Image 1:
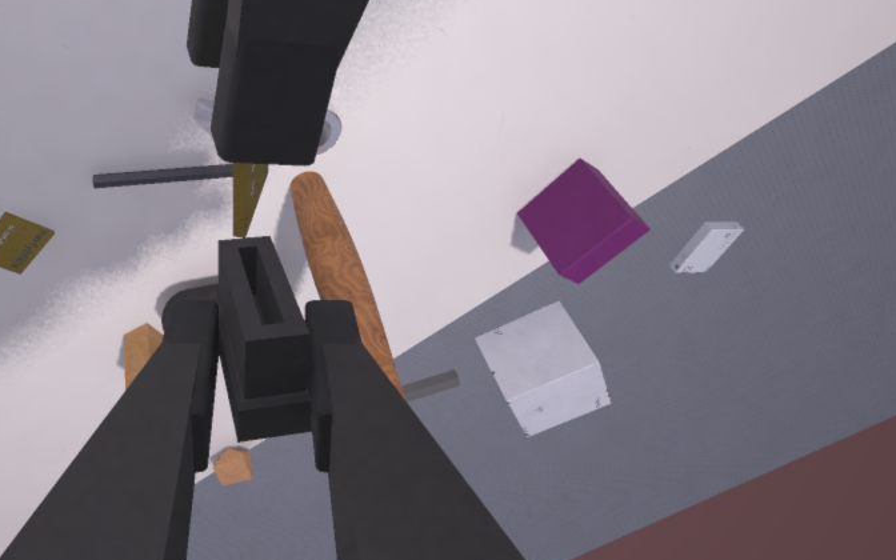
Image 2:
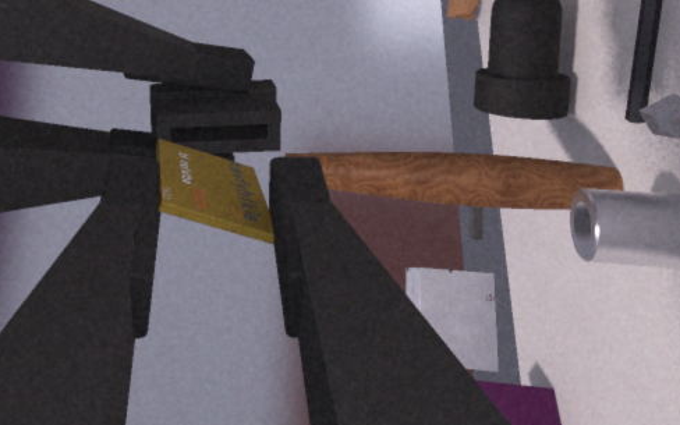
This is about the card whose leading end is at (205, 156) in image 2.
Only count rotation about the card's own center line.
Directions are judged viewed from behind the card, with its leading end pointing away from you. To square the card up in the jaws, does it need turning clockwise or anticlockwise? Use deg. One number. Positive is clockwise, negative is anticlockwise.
-21

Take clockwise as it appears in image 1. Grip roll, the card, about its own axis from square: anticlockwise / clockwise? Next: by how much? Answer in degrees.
21 degrees clockwise

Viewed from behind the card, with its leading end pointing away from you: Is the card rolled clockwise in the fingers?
yes

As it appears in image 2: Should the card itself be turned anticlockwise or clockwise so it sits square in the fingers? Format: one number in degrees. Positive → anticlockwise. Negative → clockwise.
21

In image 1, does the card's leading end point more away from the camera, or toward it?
away

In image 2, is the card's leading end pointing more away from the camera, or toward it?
away
